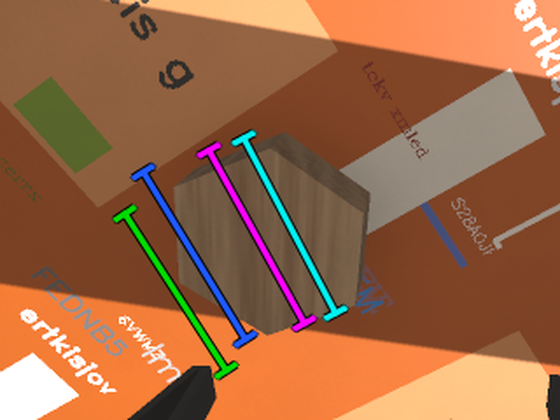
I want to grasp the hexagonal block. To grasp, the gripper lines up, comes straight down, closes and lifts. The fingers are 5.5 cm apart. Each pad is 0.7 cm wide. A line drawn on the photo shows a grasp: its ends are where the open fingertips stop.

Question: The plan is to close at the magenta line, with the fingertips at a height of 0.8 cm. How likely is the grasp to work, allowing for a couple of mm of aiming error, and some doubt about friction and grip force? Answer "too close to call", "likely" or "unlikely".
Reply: likely
